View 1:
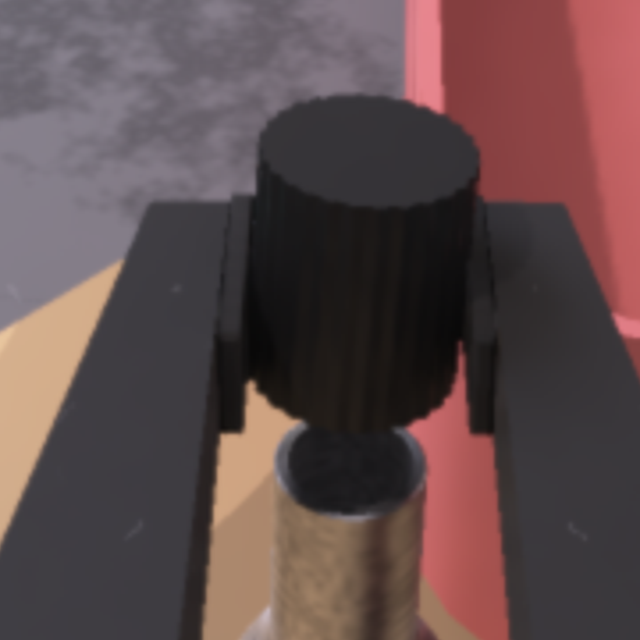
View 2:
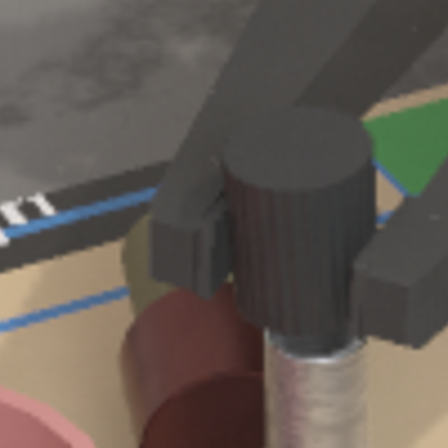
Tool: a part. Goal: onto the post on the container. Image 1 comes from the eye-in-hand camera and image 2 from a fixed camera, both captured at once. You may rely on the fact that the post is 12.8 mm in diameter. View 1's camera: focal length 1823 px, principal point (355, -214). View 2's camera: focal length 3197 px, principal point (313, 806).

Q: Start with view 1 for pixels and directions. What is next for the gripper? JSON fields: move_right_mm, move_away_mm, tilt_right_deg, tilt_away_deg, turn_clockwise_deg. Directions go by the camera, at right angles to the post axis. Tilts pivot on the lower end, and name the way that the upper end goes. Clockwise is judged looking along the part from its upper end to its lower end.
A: {"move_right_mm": 0.4, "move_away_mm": -3.1, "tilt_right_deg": -2, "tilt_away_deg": -3, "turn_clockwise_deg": 0}
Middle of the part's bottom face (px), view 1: (350, 363)
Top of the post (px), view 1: (350, 460)
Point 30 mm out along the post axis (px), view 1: (365, 149)
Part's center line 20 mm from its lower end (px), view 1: (369, 150)
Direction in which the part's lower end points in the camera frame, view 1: [-0.08, 0.94, 0.32]
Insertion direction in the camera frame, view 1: [-0.04, 0.93, 0.37]
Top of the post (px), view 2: (316, 330)
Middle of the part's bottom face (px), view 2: (308, 293)
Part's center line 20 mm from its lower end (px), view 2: (297, 149)
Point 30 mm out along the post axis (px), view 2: (314, 112)
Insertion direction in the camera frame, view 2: [0.01, 0.74, 0.68]
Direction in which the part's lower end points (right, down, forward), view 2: [0.06, 0.71, 0.70]
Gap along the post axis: 7.3 mm
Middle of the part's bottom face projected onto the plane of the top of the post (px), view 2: (308, 344)
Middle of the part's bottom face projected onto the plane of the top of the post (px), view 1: (347, 433)
